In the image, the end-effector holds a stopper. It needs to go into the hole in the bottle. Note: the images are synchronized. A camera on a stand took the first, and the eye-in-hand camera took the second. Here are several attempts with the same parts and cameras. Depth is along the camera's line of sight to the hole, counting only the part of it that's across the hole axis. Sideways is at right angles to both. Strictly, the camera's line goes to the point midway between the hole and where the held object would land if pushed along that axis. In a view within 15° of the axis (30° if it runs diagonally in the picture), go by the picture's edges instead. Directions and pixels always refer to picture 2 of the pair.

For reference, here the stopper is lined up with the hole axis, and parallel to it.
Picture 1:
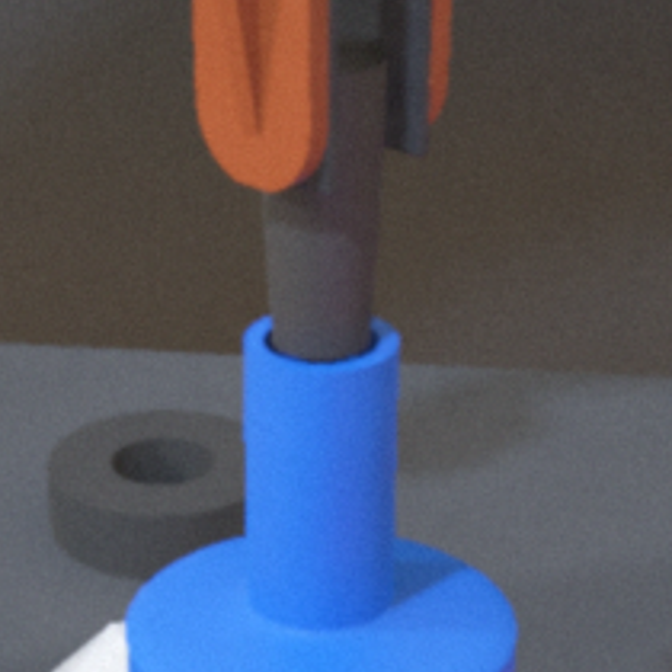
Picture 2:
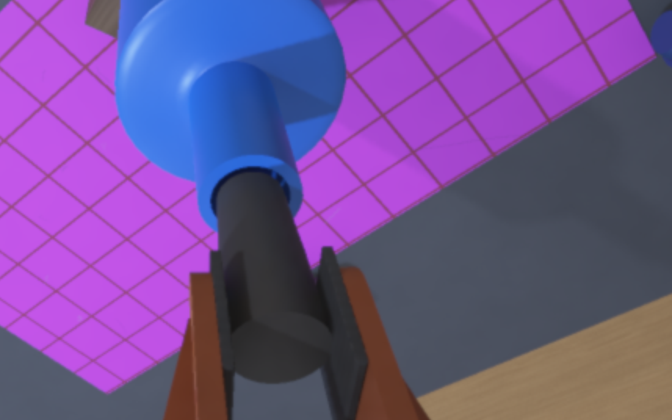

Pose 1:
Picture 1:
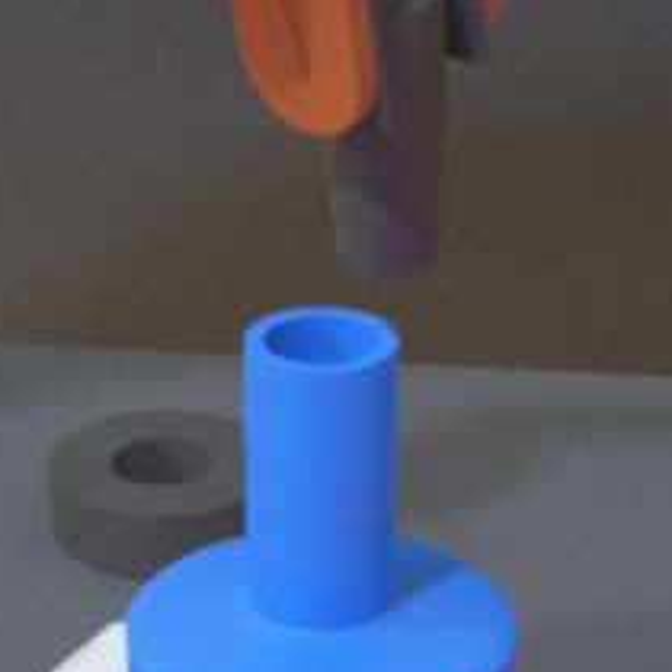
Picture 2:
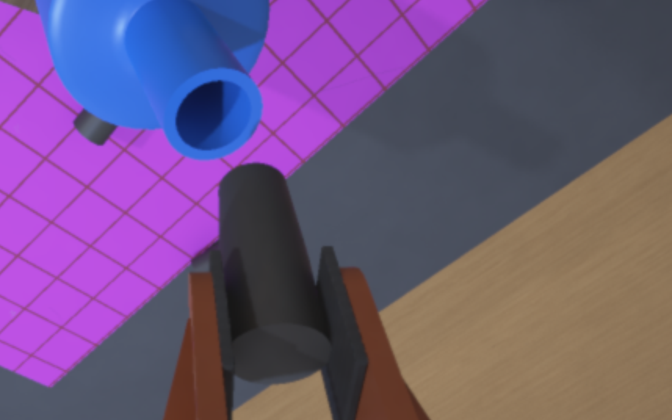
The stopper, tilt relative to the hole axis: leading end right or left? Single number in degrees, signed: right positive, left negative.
+15
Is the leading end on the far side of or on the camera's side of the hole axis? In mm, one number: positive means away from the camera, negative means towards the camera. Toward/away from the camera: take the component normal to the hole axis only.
+10
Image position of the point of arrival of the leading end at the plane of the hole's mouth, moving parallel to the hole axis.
(229, 150)
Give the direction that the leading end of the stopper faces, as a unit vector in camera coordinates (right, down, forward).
[-0.01, -0.71, 0.70]

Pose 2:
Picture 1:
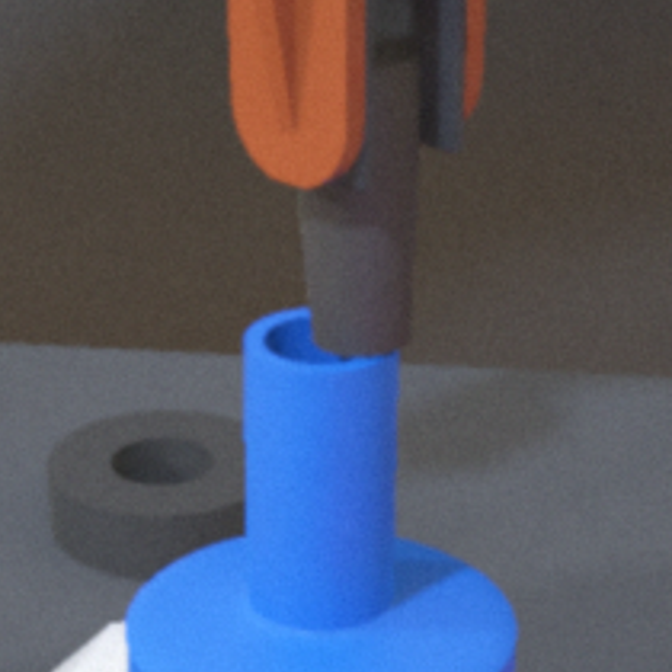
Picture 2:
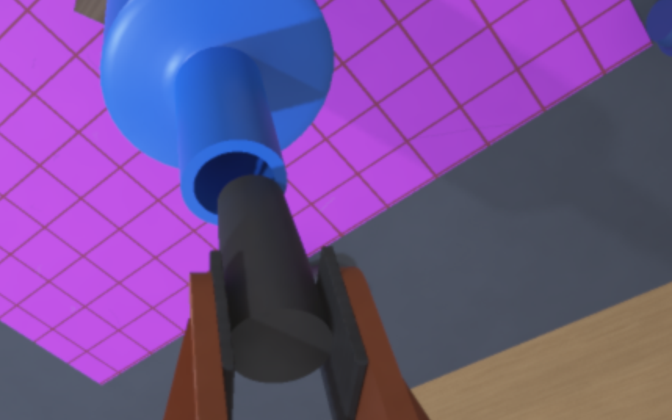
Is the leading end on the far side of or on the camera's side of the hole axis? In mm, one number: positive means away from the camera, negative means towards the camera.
+5
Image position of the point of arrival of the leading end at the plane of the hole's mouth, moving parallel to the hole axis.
(250, 201)
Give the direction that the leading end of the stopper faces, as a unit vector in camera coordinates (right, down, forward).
[0.00, -0.60, 0.80]

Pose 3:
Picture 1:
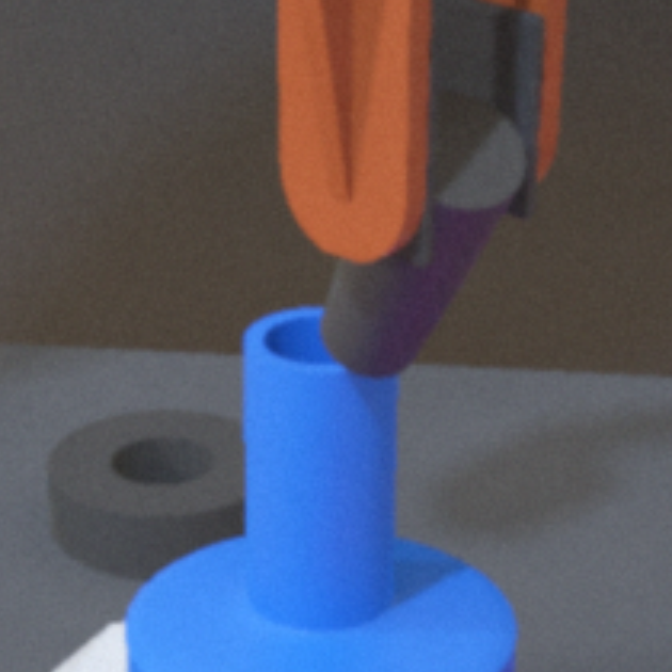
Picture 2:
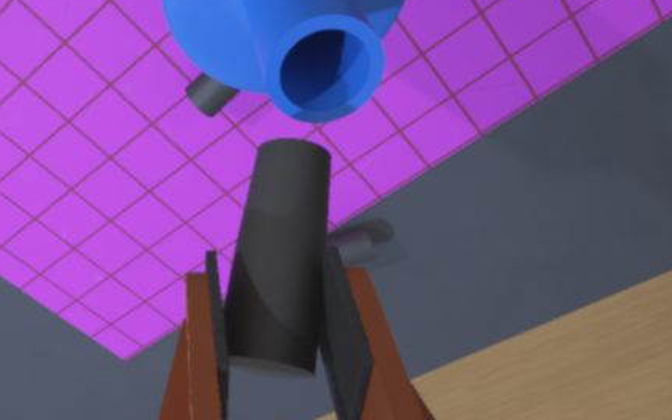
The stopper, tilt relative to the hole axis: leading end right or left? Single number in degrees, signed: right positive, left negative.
+23
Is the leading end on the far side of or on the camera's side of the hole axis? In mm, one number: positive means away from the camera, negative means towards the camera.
+11
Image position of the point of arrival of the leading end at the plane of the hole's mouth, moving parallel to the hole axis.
(288, 136)
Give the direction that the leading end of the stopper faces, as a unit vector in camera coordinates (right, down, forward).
[0.19, -0.93, 0.31]

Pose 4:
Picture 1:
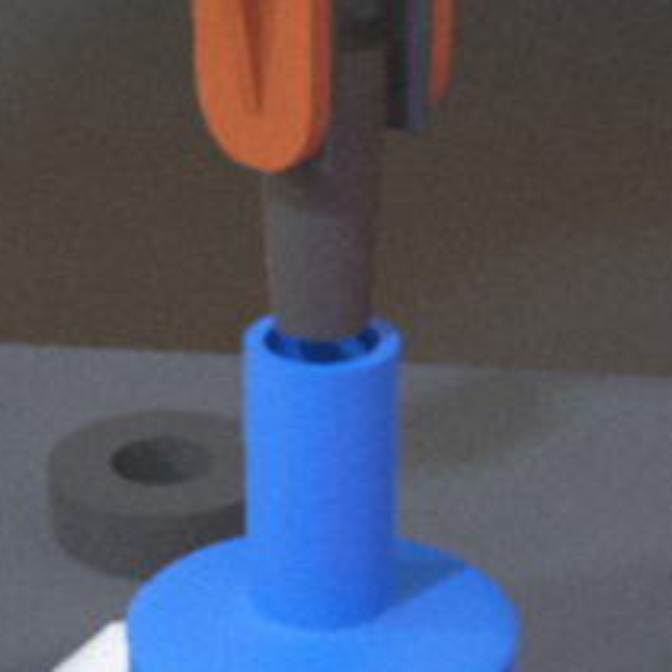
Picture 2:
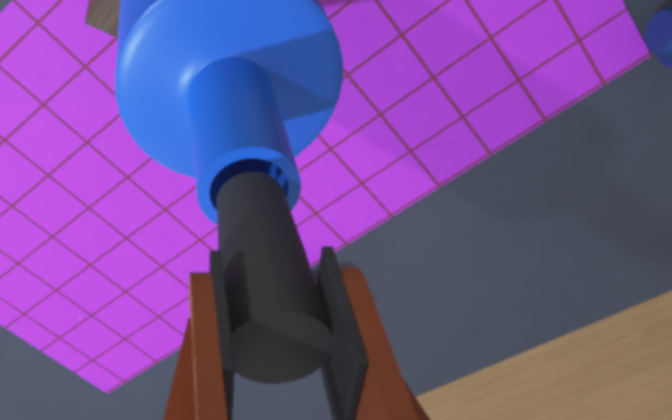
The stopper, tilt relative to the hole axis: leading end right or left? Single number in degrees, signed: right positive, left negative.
0
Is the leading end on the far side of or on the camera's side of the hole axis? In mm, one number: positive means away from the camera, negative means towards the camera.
0
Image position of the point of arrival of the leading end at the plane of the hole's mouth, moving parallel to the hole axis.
(248, 191)
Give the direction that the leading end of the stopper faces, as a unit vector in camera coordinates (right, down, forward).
[-0.01, -0.63, 0.78]
